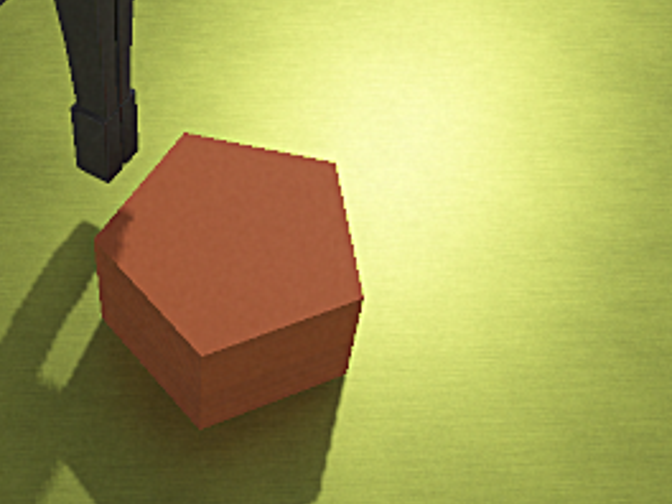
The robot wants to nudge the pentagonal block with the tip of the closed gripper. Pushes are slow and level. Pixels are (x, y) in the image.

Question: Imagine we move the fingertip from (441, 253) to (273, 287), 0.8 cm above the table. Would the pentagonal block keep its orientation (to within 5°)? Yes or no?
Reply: Yes
